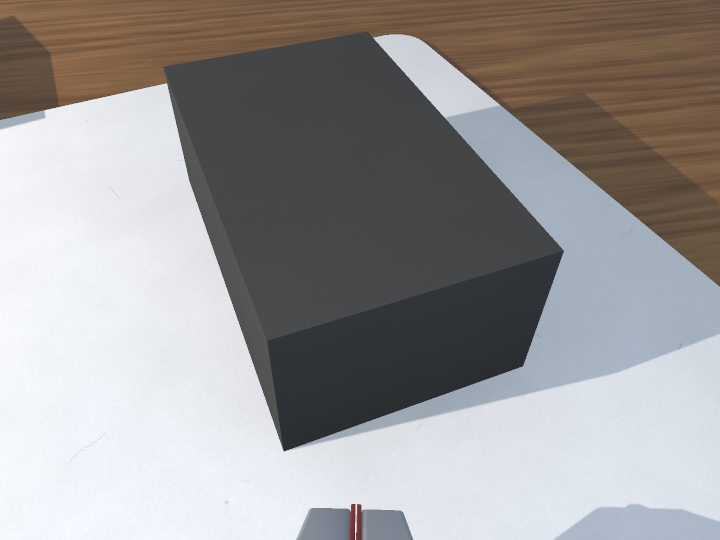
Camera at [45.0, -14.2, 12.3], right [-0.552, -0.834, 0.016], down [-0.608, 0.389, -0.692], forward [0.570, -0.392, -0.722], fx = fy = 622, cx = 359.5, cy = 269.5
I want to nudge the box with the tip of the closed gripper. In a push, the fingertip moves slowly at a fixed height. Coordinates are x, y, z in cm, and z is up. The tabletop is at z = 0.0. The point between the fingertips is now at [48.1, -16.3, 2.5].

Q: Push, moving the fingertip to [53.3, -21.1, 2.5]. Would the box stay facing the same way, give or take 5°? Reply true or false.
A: false

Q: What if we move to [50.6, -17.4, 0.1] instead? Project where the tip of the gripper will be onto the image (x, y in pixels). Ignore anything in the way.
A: [329, 447]

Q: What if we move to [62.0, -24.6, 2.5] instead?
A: [334, 42]

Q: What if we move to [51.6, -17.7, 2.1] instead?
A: [318, 352]
